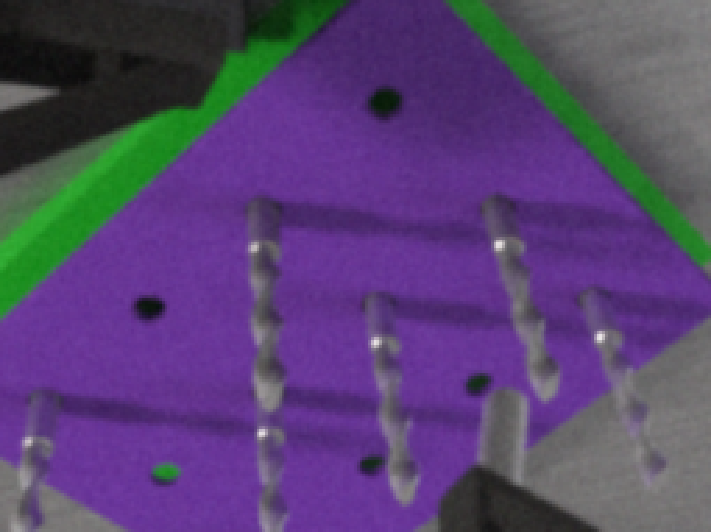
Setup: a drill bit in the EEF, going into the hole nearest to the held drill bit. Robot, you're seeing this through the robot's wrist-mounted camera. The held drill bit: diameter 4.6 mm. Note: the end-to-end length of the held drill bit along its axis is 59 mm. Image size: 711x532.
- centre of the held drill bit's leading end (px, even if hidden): (506, 404)
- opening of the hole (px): (385, 104)
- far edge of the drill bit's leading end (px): (508, 419)
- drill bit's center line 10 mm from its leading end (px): (500, 455)
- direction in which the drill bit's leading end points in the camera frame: [0.06, -0.50, 0.86]
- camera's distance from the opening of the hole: 20.2 cm
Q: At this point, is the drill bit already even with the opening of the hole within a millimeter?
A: no
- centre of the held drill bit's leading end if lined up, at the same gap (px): (450, 434)
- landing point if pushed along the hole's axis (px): (425, 80)
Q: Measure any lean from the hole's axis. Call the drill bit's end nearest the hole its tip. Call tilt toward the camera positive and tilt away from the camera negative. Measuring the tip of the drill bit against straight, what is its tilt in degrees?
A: -12.4°
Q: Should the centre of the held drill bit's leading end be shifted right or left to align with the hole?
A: left
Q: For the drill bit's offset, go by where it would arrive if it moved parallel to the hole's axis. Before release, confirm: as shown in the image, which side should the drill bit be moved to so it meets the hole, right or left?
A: Left
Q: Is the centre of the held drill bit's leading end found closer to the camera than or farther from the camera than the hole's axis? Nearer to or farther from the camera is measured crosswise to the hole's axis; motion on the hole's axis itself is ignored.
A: closer
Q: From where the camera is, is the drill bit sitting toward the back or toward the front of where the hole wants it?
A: front
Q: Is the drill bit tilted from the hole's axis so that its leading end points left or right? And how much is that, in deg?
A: right, 10.8 degrees
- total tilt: 16.4 degrees
